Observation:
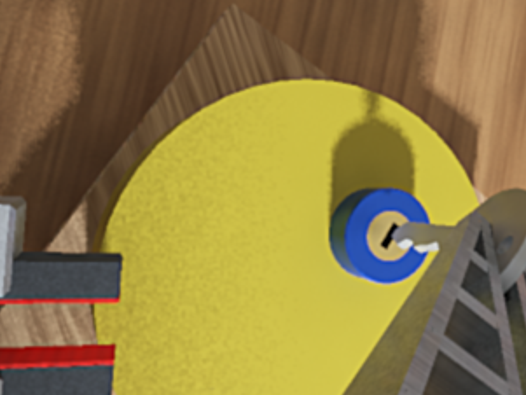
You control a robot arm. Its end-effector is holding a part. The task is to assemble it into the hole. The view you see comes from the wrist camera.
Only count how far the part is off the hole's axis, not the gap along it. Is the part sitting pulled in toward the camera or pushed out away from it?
Pulled in toward the camera, 1 mm.

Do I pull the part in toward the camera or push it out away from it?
Push it out away from the camera, 1 mm.

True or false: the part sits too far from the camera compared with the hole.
False
